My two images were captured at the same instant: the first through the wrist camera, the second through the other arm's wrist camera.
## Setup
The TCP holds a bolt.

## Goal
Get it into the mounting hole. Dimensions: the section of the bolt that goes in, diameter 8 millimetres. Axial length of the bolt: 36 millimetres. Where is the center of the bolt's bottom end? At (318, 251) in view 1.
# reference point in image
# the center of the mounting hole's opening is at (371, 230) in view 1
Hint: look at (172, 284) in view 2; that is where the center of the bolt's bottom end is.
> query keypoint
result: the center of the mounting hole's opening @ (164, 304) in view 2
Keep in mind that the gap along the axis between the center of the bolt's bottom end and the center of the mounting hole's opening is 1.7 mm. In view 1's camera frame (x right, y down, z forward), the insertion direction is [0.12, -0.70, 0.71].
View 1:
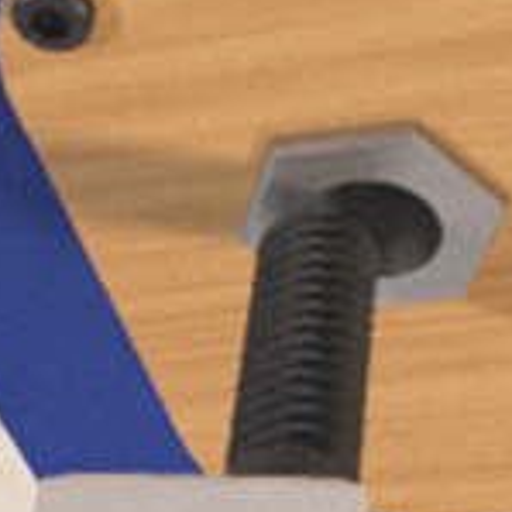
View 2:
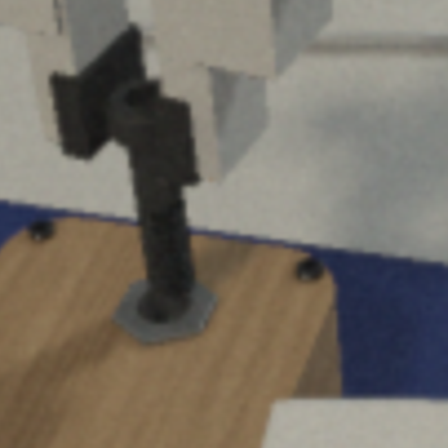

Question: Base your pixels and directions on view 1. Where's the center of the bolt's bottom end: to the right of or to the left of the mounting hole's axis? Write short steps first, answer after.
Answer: Tip at (318, 251), mounting hole at (371, 230)
Gap along the axis ≈ 1.7 mm
Pushed straight in, it lands at (321, 231)
Its miss has a component of 49.5 px to the left
Scale that way ≈ 15.66 px/mm
Offset = 49.5 / 15.66 = 3.2 mm
Answer: Left
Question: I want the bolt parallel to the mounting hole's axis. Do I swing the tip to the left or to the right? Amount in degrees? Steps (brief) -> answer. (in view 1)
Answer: Tip at (318, 251)
10 mm back along its center line: (303, 375)
If it were straight, that would be at (303, 375)
The difference has a component of 0.0 px to the right
At about 16.86 px/mm, that's 0.0 / 16.86 = 0.0 mm
Its tail end leans asin(0.0 / 10) = 0° that way
Answer: 0°
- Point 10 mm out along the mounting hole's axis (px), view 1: (359, 352)
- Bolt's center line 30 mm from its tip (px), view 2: (149, 130)
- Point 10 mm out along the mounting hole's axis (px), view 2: (156, 256)
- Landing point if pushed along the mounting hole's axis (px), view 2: (173, 292)
